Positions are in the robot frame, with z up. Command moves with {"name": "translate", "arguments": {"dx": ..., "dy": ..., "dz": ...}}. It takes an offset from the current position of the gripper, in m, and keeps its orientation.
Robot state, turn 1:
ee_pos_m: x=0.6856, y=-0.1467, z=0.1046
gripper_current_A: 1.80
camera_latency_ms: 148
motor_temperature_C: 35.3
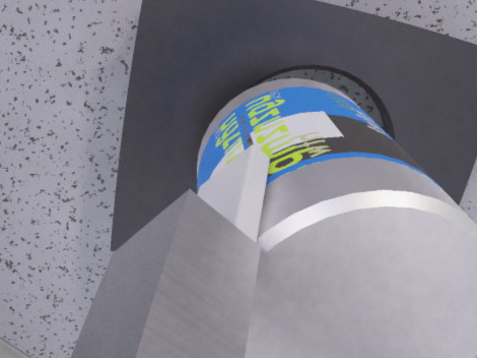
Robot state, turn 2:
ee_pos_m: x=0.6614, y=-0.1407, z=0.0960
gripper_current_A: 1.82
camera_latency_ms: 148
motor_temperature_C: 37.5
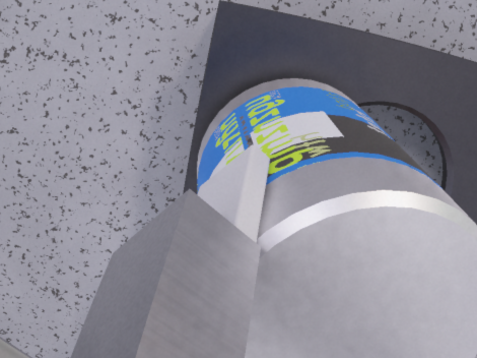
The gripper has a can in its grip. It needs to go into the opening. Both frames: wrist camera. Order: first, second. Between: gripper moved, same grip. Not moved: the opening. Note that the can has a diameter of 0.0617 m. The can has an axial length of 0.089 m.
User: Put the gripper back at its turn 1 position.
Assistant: {"name": "translate", "arguments": {"dx": 0.0242, "dy": -0.0060, "dz": 0.0086}}
